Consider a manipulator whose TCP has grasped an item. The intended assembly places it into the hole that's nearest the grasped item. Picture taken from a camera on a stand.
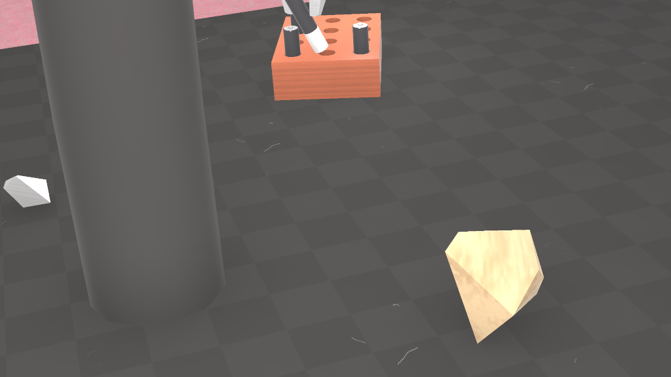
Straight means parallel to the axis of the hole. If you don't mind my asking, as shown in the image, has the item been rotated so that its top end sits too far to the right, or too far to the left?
Its top end sits 24° too far to the left.

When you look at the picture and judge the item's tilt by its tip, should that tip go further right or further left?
The tip should go further left.

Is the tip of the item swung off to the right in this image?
Yes.

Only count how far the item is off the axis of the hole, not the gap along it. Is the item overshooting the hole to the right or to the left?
left

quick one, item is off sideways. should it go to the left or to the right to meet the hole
to the right

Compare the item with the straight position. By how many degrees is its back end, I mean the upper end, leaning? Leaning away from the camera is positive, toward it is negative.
-6°

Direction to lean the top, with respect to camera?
Away from the camera.
